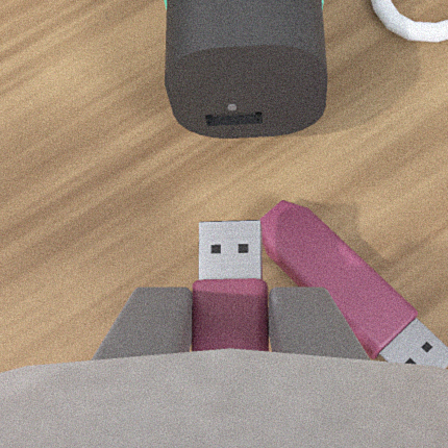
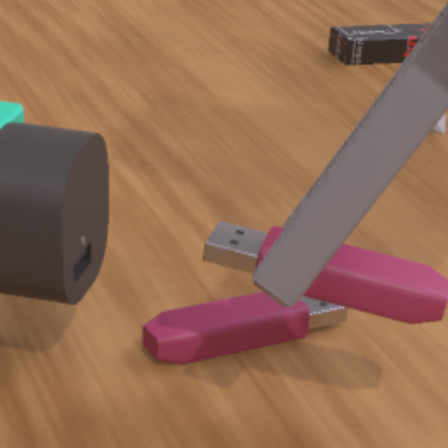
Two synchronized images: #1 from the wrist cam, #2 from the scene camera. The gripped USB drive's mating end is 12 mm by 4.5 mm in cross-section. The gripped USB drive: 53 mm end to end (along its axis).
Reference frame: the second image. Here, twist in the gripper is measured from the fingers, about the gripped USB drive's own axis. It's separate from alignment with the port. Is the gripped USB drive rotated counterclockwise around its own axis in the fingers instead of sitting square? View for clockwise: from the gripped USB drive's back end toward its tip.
Yes
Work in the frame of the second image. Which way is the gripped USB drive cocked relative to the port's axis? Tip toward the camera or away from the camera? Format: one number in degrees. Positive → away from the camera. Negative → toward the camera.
-1.6
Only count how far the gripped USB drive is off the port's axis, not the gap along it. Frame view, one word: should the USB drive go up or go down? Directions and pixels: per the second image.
down
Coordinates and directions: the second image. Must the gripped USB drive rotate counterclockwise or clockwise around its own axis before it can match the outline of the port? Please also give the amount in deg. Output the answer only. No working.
Clockwise, 1.0°
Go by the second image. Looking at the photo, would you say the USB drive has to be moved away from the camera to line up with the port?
Yes
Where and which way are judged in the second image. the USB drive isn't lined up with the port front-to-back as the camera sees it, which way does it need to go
back, away from the camera
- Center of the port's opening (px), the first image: (234, 119)
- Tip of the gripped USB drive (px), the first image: (230, 223)
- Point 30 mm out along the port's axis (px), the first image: (236, 243)
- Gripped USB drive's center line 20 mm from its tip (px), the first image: (230, 325)
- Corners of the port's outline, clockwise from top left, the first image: (204, 114), (261, 111), (262, 123), (207, 126)
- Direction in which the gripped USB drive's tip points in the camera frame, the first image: [0.00, -0.95, 0.30]
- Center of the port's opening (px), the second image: (82, 262)
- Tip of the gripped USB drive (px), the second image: (210, 240)
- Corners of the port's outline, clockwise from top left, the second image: (90, 241), (91, 261), (73, 285), (73, 263)
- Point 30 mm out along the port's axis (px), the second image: (210, 282)
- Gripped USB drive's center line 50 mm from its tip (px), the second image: (432, 298)
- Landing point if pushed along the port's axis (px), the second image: (81, 221)
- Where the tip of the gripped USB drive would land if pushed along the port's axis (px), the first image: (228, 94)
